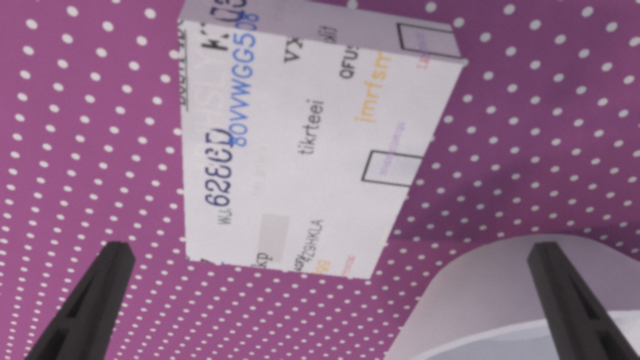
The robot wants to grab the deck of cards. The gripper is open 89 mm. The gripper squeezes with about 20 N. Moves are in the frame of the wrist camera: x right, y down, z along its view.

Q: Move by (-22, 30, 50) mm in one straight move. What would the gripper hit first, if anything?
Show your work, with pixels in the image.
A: Path of the gripper's tip: (329, 250) to (257, 321)
Height above the table: 41 mm to 28 mm
After 25 mm, a finger hits the bowl at (493, 331).
Answer: The bowl

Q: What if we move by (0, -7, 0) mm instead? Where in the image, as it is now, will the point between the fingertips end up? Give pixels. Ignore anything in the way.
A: (329, 221)

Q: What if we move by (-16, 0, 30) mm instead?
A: (272, 236)

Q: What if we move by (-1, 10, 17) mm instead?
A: (322, 281)
